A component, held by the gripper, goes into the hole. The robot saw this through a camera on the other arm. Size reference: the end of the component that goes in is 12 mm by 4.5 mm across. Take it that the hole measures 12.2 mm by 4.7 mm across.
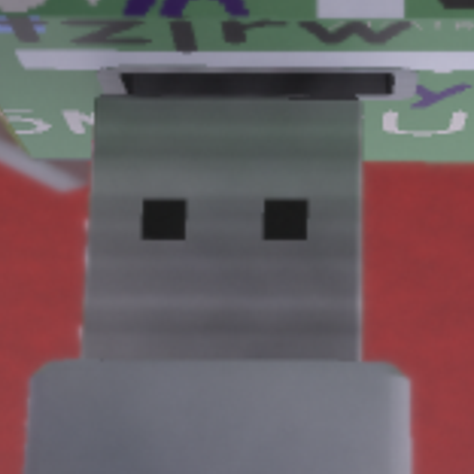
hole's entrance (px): [258, 83]
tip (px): [229, 109]
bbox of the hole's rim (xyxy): [118, 71, 395, 95]
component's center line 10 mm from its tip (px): [223, 330]
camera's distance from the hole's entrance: 10.3 cm
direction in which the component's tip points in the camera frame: [0.00, -0.89, 0.46]
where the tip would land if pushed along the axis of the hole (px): [230, 89]

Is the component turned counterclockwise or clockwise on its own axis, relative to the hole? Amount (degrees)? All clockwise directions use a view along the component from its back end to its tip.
0.3° clockwise

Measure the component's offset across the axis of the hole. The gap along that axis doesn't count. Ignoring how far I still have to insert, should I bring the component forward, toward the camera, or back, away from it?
I should bring it forward.

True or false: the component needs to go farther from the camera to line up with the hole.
False

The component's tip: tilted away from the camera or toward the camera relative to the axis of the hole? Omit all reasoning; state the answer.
away

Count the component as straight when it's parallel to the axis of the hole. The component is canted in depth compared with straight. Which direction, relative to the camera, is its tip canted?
Away from the camera
